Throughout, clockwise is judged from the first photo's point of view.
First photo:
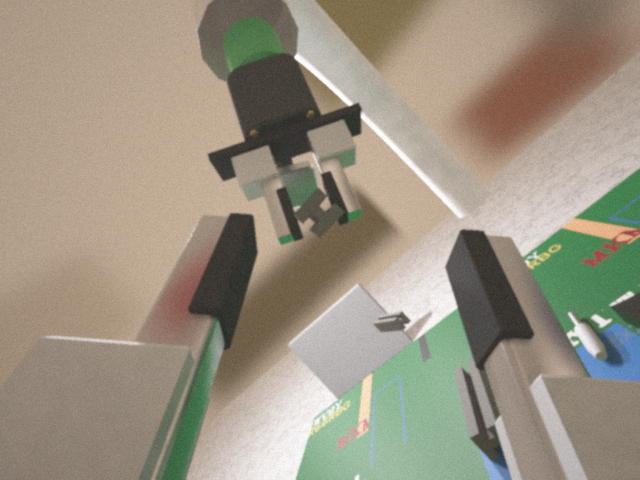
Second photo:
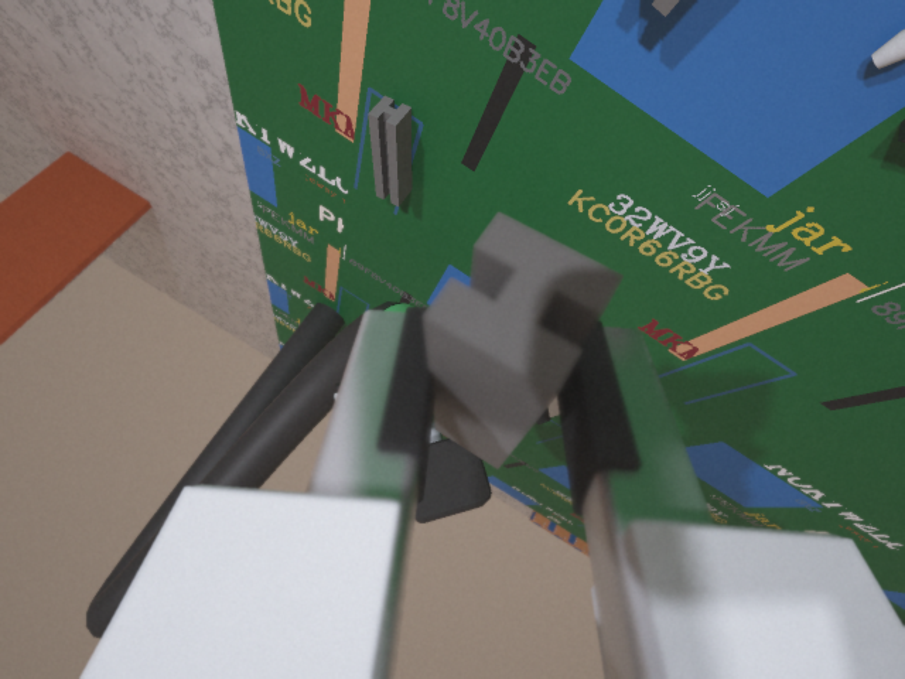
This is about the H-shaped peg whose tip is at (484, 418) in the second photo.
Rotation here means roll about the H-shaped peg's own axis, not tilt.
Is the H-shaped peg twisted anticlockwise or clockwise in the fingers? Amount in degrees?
Anticlockwise, 28°
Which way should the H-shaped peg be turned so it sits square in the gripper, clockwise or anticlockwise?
Clockwise
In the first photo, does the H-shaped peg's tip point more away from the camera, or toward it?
Toward
